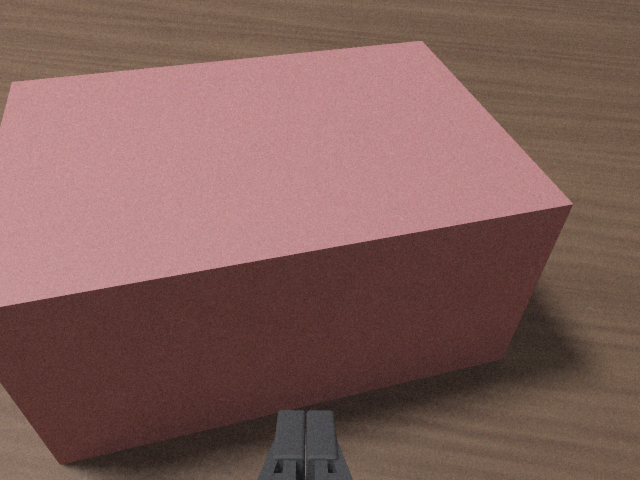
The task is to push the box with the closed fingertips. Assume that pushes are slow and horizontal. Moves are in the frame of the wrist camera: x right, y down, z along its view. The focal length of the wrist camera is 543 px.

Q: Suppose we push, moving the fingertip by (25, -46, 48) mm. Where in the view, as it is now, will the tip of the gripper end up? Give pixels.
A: (385, 239)

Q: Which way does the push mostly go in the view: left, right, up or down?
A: up

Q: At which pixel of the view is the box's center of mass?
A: (264, 224)

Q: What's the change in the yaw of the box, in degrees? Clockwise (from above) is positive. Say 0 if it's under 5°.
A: -15

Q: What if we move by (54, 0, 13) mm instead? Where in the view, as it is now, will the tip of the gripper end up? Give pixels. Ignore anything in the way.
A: (506, 407)

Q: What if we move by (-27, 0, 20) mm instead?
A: (214, 400)

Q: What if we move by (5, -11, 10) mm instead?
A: (323, 370)
